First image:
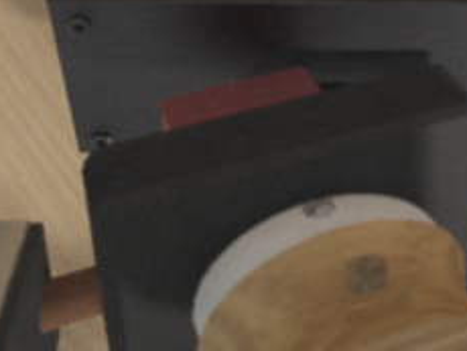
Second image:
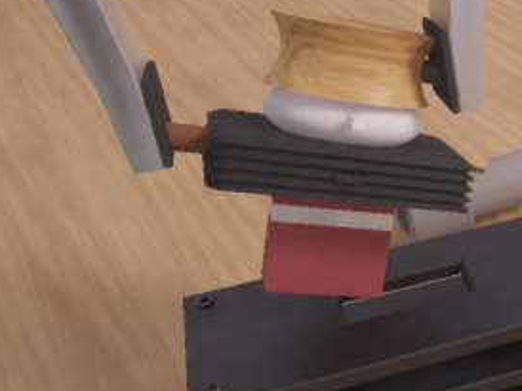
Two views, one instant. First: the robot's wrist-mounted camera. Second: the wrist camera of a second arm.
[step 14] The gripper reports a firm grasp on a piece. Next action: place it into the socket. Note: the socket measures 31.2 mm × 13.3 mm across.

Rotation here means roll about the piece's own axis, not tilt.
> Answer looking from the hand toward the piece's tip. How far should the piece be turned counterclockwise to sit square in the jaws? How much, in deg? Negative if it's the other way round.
-3
